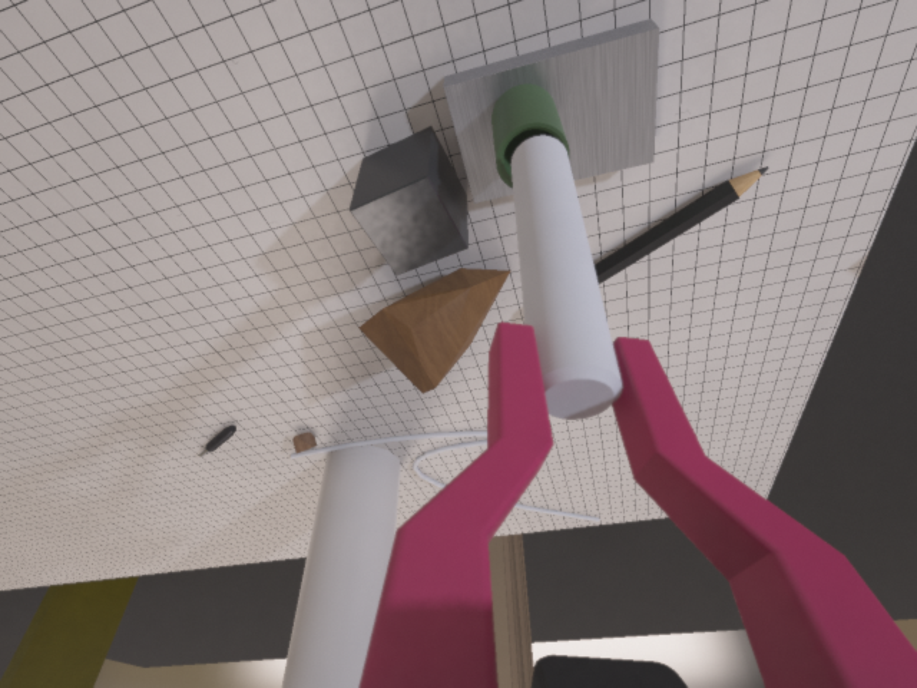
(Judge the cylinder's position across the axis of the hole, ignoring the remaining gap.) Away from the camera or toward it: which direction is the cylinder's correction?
Away from the camera.
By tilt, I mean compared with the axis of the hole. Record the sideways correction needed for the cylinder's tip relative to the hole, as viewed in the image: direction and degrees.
Left, 2.0°
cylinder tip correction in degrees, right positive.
-2.0
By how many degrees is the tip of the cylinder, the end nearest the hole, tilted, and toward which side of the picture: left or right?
2.0° to the right
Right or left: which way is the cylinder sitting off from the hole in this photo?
right
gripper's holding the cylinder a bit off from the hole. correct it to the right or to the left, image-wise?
to the left
